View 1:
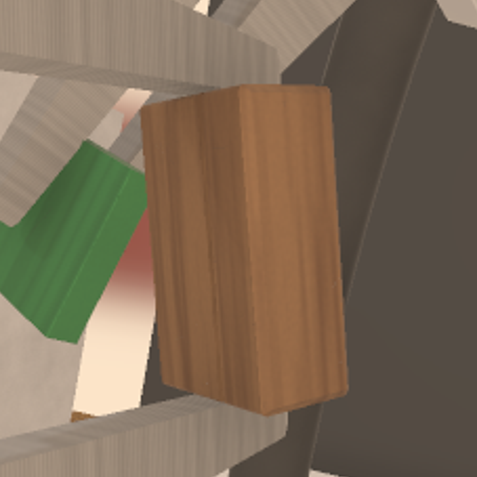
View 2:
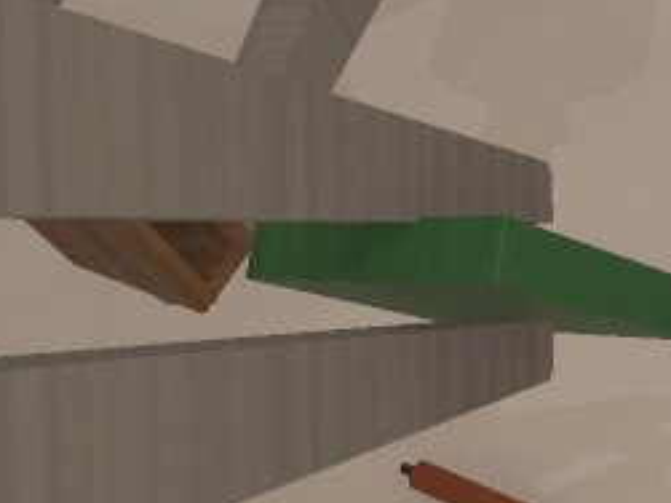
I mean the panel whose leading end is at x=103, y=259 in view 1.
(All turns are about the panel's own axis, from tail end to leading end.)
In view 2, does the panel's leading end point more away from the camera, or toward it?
Away
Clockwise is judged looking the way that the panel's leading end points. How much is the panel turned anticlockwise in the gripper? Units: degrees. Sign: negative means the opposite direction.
-13
